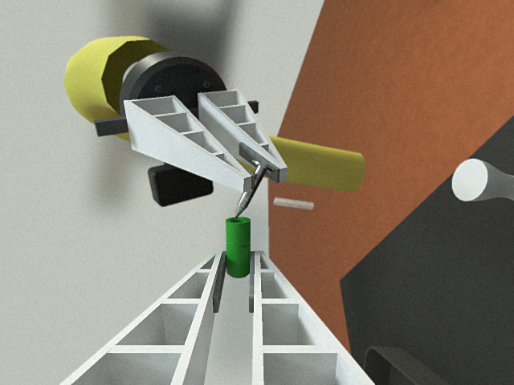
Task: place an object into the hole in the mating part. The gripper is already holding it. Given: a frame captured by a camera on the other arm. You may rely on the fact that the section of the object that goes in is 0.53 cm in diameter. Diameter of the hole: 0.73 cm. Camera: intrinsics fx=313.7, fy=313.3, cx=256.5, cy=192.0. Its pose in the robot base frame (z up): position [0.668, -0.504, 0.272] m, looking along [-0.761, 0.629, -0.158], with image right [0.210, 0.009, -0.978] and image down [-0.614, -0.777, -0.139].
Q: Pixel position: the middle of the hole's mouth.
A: (238, 220)

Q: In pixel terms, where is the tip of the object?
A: (235, 218)

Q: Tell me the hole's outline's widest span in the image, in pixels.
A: 15

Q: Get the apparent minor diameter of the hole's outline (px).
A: 4

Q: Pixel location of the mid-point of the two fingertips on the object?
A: (265, 179)

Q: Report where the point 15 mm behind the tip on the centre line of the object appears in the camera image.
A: (249, 192)

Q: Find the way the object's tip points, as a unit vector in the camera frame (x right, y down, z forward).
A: [-0.47, 0.88, 0.10]

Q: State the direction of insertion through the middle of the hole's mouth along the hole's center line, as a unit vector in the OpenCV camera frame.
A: [0.00, 0.98, 0.19]

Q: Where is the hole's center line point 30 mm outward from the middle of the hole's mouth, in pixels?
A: (237, 158)

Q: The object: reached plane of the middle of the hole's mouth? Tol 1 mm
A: Yes

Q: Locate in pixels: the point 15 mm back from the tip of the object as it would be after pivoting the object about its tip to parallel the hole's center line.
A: (234, 188)

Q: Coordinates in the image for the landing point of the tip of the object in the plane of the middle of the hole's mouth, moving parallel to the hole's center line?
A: (235, 219)

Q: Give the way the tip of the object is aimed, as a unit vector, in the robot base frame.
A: [-0.71, -0.63, 0.32]

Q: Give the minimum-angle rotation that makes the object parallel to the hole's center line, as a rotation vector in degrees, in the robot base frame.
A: [19, -21, -1]

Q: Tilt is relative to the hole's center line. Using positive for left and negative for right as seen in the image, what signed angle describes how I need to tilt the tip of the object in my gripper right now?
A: -28°

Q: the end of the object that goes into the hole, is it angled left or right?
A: left

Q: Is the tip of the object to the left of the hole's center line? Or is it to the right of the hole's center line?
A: Left

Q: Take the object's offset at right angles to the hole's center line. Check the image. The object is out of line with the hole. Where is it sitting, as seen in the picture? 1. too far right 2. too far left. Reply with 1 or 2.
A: 2

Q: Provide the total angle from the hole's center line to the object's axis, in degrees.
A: 28
